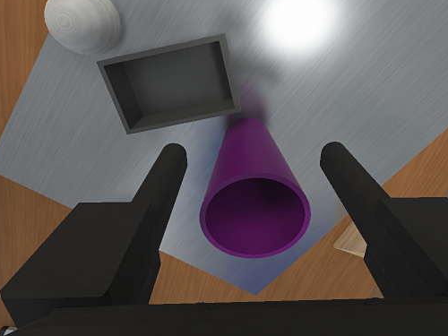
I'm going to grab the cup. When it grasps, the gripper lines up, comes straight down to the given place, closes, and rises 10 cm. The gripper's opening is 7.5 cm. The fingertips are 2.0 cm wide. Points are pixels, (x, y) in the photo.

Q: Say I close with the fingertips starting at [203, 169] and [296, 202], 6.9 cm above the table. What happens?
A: It's held firmly, and lifts cleanly.
